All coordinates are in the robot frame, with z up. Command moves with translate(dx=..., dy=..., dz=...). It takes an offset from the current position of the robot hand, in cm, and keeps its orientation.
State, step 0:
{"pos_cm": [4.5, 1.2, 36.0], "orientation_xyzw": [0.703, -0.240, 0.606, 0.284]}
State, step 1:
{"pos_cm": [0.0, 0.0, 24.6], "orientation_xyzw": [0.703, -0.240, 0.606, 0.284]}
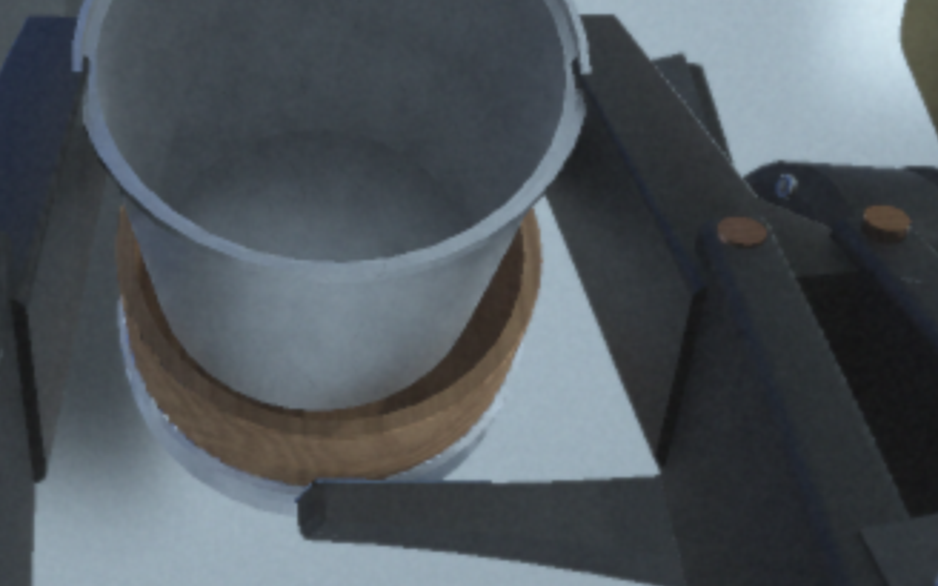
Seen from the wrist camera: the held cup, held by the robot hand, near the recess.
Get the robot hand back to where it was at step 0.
translate(dx=4.5, dy=1.2, dz=11.4)

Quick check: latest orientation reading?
[0.703, -0.240, 0.606, 0.284]
